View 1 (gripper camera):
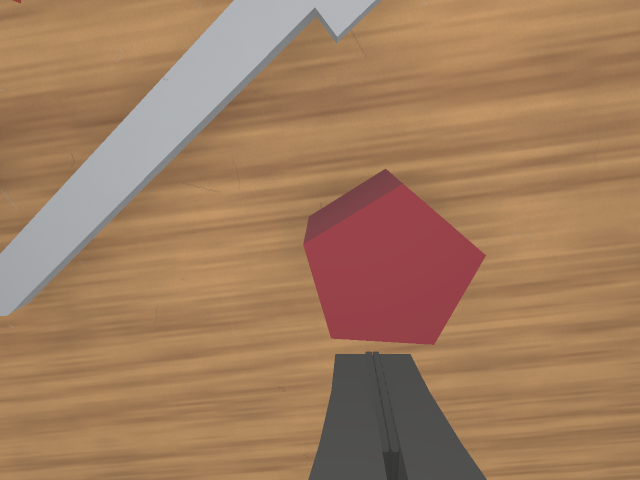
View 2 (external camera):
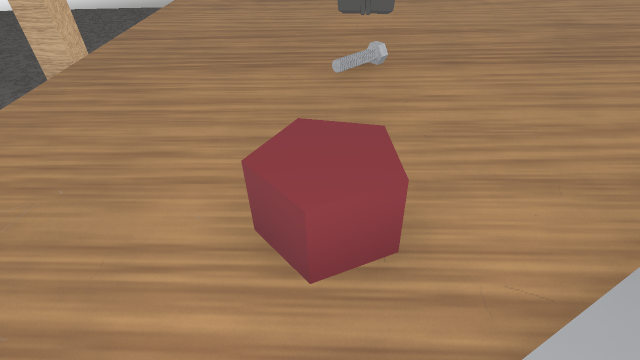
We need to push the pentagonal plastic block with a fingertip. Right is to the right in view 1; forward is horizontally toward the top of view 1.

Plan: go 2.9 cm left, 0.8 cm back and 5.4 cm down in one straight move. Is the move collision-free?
Yes
